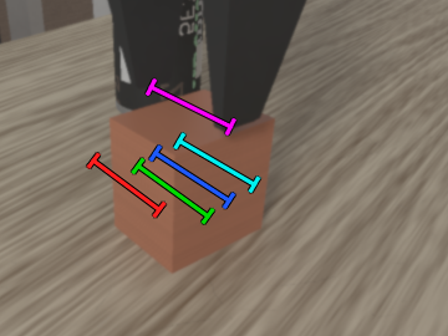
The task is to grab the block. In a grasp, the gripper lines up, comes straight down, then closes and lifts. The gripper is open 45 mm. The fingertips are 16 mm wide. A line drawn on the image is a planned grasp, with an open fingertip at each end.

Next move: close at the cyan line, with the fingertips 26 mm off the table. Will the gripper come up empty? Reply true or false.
false
